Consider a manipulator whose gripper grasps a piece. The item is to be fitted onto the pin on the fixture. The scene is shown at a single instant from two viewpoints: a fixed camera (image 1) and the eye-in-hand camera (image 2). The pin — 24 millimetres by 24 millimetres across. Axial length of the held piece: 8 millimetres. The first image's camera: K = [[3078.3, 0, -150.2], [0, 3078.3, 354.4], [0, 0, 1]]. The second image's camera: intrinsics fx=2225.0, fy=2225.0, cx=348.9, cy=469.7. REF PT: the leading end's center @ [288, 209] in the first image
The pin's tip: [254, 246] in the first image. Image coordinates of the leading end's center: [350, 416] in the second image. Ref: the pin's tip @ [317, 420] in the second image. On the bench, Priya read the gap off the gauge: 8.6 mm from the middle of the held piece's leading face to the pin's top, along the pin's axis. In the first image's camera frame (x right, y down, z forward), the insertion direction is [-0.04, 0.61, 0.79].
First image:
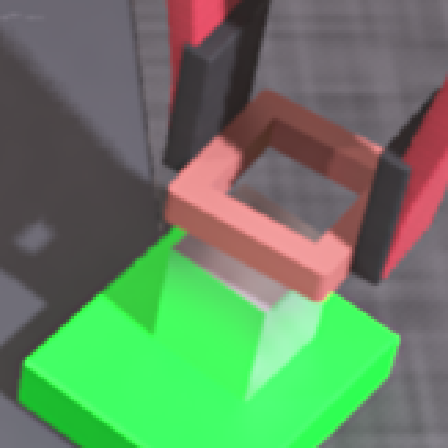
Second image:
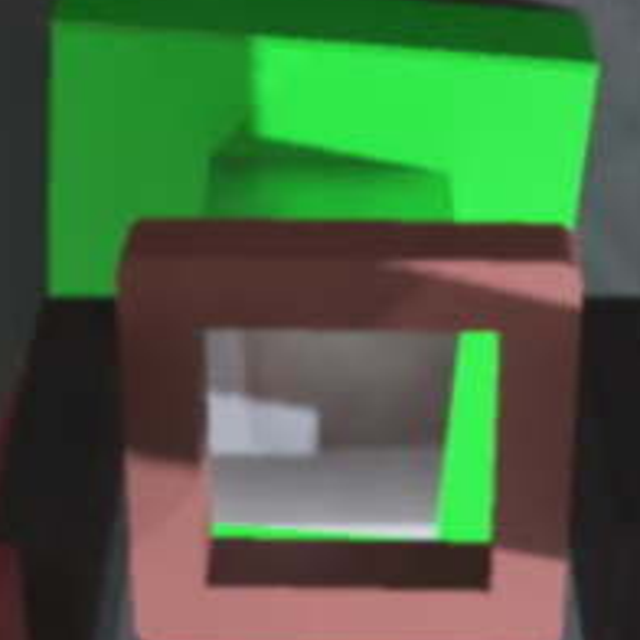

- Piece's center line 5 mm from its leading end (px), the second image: [349, 444]
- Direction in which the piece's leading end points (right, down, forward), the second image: [0.03, -0.50, 0.87]
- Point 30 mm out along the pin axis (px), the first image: [277, 147]
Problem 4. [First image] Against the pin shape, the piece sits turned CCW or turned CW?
CCW
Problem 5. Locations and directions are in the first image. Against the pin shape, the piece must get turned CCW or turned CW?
CW
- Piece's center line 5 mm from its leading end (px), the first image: [292, 191]
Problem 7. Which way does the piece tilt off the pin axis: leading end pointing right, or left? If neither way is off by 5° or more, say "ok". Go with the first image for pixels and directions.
ok
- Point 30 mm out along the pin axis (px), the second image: [313, 614]
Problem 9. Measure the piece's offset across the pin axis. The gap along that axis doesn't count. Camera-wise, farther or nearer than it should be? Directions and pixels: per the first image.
Farther
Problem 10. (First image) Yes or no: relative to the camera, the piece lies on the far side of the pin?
Yes
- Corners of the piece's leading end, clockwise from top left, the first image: [259, 116], [415, 199], [319, 307], [160, 218]
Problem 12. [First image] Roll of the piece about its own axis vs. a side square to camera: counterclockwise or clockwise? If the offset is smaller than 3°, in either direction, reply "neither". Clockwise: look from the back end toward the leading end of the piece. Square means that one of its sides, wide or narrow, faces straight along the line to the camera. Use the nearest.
Clockwise
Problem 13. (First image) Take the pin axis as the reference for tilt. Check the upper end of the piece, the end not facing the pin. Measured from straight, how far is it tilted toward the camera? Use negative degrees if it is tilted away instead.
-3°
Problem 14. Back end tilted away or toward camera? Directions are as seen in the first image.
away
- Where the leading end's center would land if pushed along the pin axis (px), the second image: [350, 366]
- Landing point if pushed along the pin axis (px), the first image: [282, 236]
